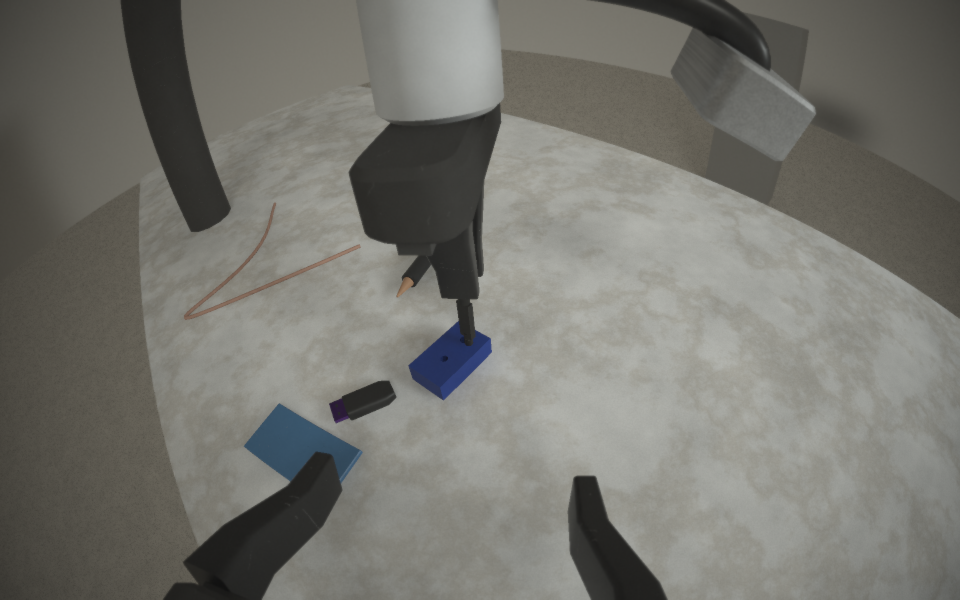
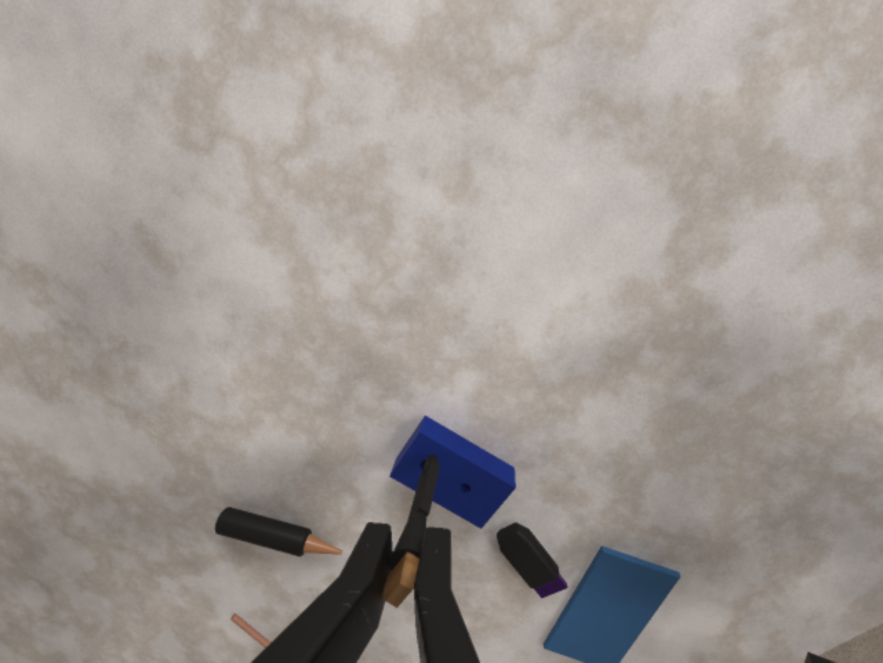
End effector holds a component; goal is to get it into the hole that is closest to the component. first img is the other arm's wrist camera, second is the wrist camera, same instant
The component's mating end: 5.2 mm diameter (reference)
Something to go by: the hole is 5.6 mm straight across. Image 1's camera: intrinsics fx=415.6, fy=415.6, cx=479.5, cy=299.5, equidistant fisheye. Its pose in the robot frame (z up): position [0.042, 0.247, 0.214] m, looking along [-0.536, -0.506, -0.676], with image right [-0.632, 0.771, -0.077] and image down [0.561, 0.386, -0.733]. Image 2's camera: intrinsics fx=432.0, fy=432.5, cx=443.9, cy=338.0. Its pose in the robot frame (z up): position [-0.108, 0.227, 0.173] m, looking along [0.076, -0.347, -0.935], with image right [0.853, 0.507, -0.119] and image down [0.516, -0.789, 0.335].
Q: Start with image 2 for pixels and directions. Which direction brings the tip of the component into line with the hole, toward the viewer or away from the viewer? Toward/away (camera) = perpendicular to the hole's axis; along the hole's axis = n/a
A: away
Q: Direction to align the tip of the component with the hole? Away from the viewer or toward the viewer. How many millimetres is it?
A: 3.8 mm away
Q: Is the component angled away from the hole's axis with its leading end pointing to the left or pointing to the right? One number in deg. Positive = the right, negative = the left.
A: 0
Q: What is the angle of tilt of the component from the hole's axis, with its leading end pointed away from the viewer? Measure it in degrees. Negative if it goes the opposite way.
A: 1
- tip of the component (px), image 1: [469, 343]
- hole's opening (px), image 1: [464, 339]
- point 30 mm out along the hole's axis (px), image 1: [459, 304]
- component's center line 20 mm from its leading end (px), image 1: [466, 320]
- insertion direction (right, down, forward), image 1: [0.08, 0.73, 0.68]
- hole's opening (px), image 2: [426, 466]
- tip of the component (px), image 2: [432, 459]
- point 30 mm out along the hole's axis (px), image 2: [412, 518]
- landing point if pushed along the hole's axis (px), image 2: [432, 459]
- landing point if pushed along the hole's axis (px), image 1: [469, 343]
